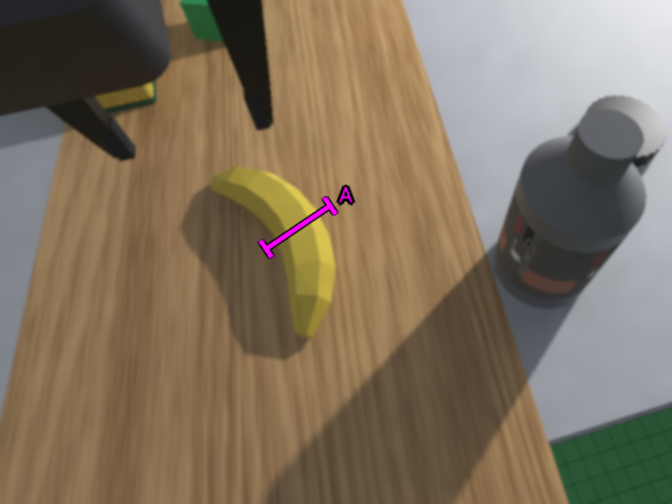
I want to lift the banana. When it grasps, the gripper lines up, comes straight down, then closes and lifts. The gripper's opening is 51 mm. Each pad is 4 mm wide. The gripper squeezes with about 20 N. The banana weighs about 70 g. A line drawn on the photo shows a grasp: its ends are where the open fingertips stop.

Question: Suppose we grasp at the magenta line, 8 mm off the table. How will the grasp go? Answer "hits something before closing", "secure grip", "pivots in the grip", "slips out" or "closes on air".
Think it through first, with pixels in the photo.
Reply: Open fingertips: [266, 248] and [329, 205]
Way in: clear.
The fingers overlap it by 20 mm from their tips.
Width at the pads: 32 mm
Once gripped, the pads press on it about 5° from head-on.
Weight: about 70 g
Center of mass: [285, 227], 11 mm horizontally from the middle of where it's gripped
The pads can hold that.
Answer: secure grip
